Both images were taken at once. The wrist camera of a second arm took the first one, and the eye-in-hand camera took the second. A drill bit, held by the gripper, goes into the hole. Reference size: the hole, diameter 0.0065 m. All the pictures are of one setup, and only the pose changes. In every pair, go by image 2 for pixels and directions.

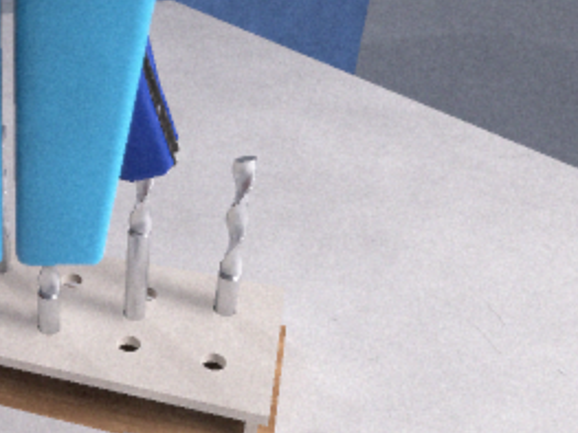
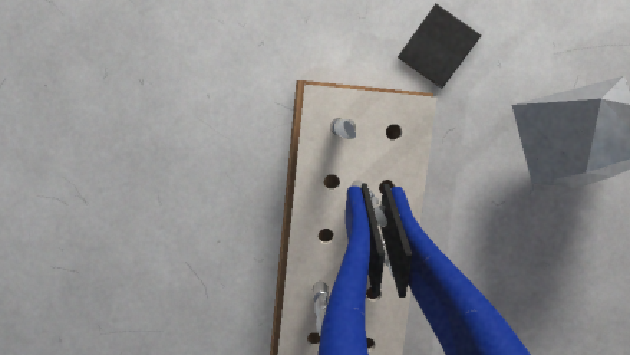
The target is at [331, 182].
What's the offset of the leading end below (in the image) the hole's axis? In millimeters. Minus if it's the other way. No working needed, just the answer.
2.1
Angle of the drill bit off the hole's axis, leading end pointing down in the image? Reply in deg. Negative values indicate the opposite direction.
0

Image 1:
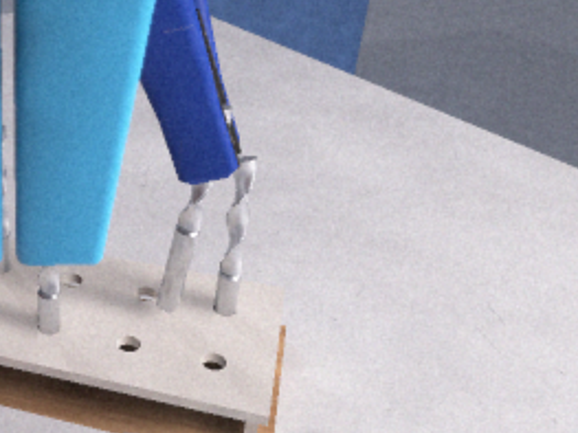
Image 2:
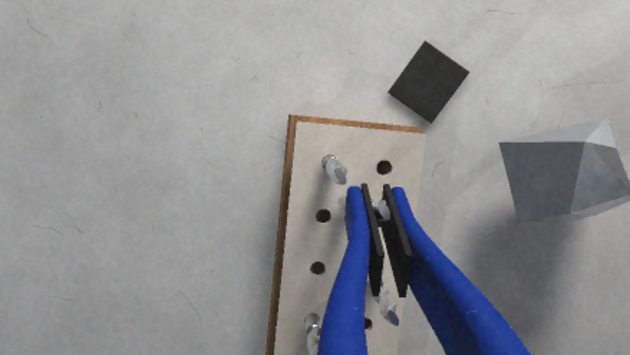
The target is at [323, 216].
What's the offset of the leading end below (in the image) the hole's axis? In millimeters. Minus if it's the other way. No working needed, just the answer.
-6.5
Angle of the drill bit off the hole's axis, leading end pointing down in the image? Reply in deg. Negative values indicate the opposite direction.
7

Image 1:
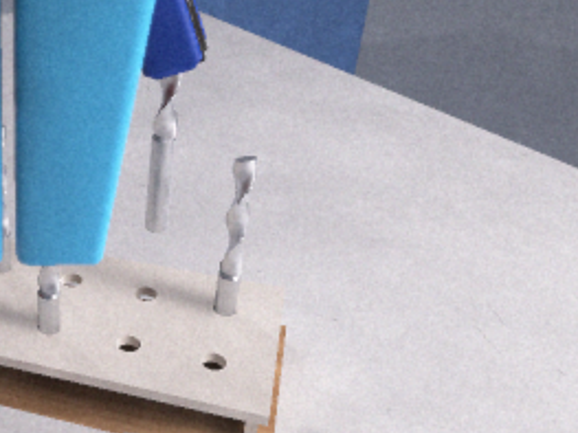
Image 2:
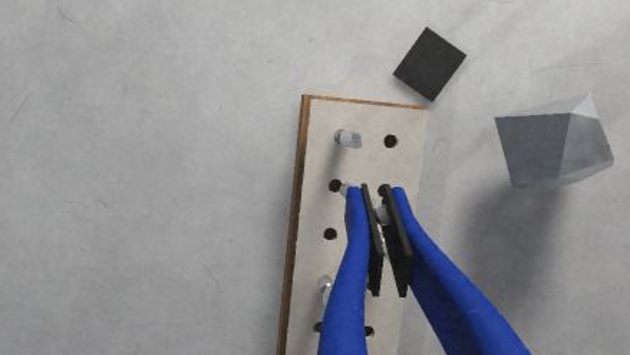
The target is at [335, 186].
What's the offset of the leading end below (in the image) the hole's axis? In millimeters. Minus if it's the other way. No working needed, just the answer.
-1.5
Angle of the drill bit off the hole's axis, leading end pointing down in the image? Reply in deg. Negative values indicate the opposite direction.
1

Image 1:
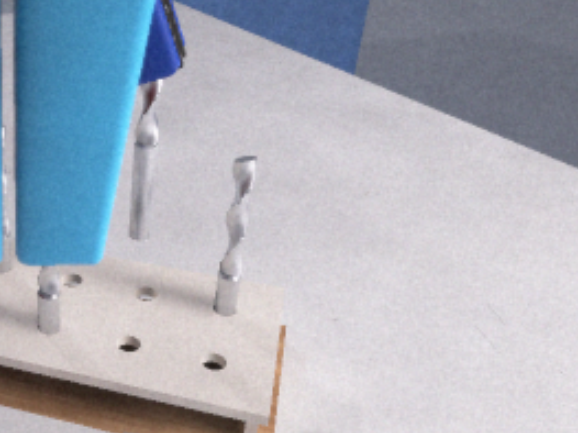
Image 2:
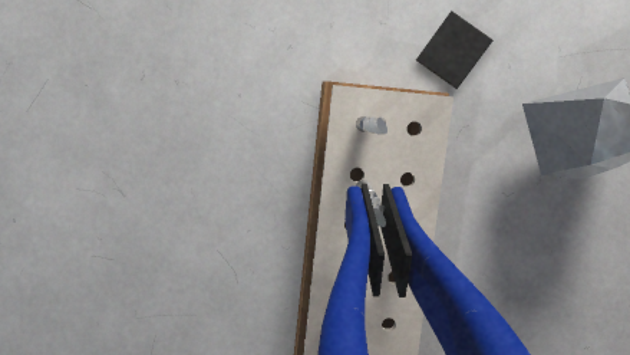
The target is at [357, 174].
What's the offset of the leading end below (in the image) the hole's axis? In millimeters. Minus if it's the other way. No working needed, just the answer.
2.8
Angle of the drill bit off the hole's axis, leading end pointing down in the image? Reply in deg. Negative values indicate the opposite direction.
0
